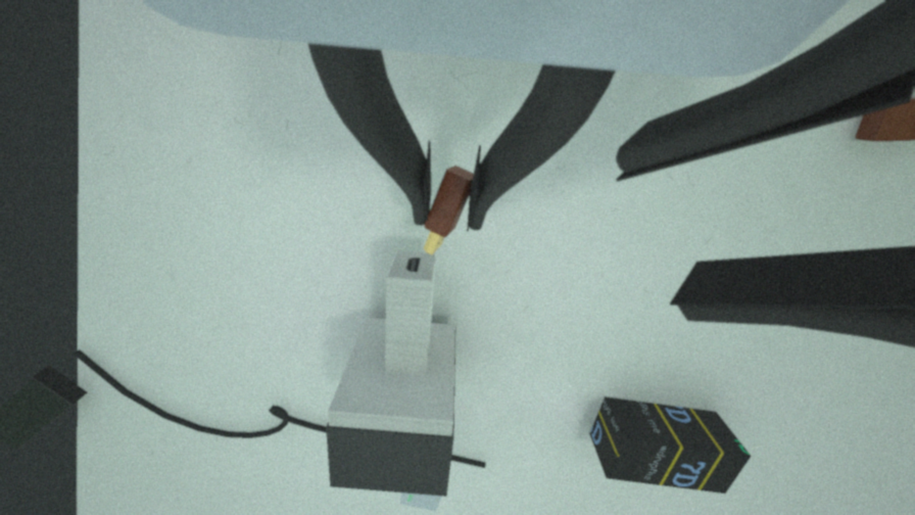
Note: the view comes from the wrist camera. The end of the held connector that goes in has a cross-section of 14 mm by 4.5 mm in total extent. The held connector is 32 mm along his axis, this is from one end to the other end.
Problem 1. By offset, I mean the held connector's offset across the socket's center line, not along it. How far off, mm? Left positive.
-7.2 mm
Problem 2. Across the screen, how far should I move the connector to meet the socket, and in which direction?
7.2 mm to the left
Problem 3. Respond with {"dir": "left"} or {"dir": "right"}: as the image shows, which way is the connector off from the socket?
{"dir": "right"}
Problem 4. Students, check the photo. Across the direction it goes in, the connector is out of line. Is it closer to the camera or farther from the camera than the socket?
Closer
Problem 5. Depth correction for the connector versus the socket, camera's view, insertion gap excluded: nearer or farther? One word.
farther
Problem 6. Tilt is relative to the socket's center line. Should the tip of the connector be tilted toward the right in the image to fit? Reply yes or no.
yes
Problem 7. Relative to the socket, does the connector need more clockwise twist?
No.
